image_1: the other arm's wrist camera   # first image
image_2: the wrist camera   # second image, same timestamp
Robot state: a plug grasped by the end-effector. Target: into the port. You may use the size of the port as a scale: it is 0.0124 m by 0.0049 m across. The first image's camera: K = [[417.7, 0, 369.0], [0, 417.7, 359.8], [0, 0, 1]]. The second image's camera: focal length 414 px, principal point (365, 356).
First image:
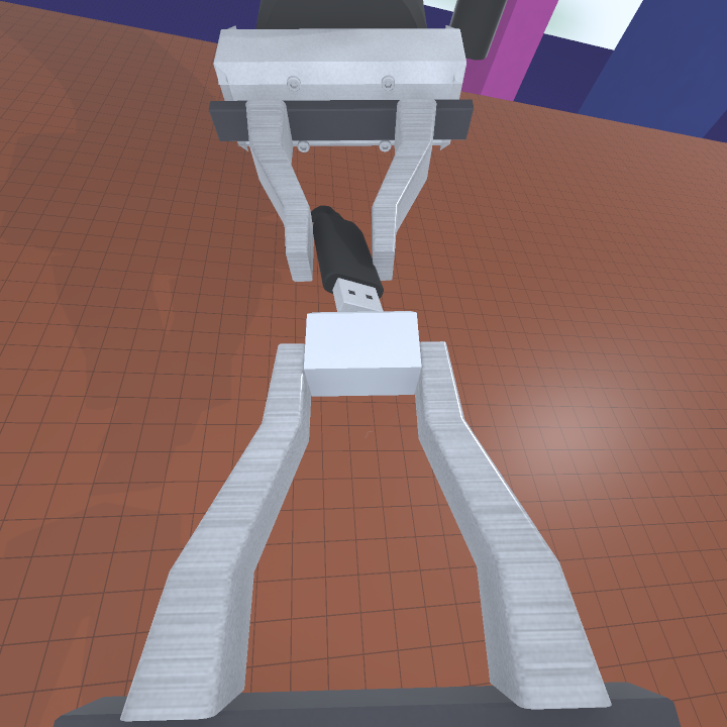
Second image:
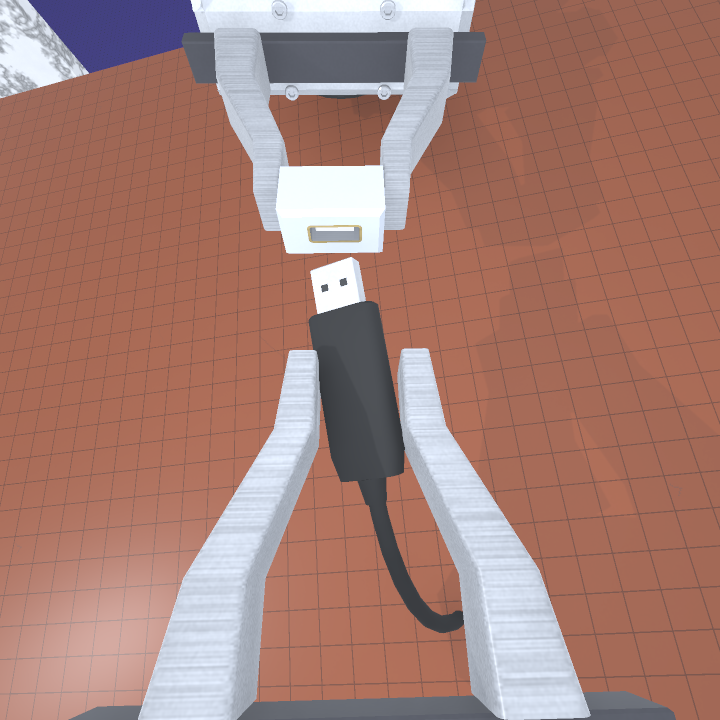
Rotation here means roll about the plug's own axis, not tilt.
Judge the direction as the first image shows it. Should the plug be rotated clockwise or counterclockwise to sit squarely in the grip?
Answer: counterclockwise
